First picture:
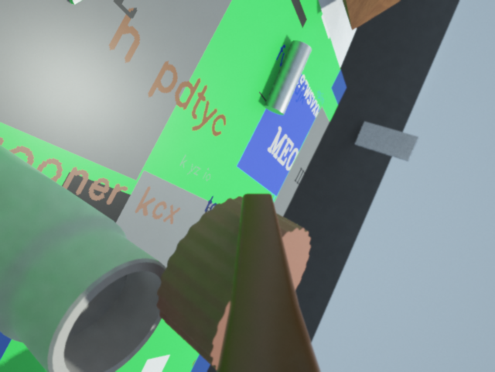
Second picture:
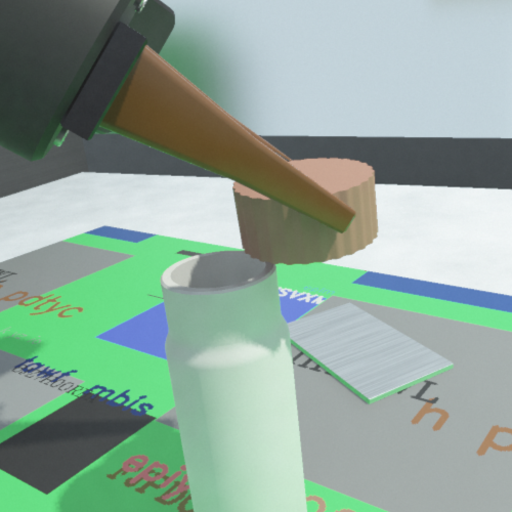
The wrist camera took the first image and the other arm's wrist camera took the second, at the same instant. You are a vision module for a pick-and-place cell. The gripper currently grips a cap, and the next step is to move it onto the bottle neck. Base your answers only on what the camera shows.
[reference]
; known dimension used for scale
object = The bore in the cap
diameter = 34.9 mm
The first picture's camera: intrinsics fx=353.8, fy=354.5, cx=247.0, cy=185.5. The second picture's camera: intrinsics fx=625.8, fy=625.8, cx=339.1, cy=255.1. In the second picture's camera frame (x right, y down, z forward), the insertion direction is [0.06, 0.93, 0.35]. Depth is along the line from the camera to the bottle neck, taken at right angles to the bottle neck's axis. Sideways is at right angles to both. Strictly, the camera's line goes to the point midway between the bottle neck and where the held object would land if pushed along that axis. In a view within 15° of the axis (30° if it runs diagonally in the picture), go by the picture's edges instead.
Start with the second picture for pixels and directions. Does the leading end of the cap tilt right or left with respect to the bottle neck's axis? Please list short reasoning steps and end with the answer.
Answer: Leading end at (310, 236)
10 mm back along its center line: (306, 204)
If it were straight, that would be at (307, 204)
The difference has a component of 1.3 px left
At about 3.43 px/mm, that's 1.3 / 3.43 = 0.4 mm
Its tail end leans asin(0.4 / 10) = 2° that way, so its leading end points right
Answer: right
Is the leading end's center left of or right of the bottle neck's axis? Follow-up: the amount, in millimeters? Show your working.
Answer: Leading end at (310, 236), bottle neck at (218, 269)
Gap along the axis ≈ 5.6 mm
Pushed straight on, it lands at (311, 254)
Its miss has a component of 94.2 px right
Scale that way ≈ 3.42 px/mm
Offset = 94.2 / 3.42 = 27.5 mm
Answer: 27.5 mm right
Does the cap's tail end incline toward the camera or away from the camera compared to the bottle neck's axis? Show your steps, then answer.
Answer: Leading end at (310, 236)
10 mm back along its center line: (306, 204)
If it were straight, that would be at (307, 204)
The difference has a component of 0.4 px toward the camera
At about 0.96 px/mm, that's 0.4 / 0.96 = 0.4 mm
Its tail end leans asin(0.4 / 10) = 2° that way, so its leading end points away from the camera
Answer: toward
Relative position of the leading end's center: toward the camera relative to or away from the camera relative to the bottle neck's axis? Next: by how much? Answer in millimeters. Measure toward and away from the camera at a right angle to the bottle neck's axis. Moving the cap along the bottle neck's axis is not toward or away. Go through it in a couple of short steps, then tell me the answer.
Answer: The second picture: leading end at (310, 236), bottle neck at (218, 269)
The first picture: leading end at (215, 261), bottle neck at (120, 322)
Let g be the gap along the axis, d the offset away from the second picture's camera, and s the offset to the right in the second picture
s ≈ 27.6 mm
In the second picture it looks 5.9 mm out along the axis: 0.94 g + 0.35 d - 0.03 s = 5.9
In the first picture it looks 8.3 mm out along the axis: 0.83 g - 0.52 d + 0.21 s = 8.3
Solving: g = 5.6 mm, d = 4.1 mm
Answer: 4.1 mm away
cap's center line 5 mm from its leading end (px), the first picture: (228, 270)
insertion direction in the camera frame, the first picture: [-0.79, -0.36, 0.49]
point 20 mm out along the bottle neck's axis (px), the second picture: (209, 202)
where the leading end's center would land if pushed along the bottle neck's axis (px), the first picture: (200, 252)
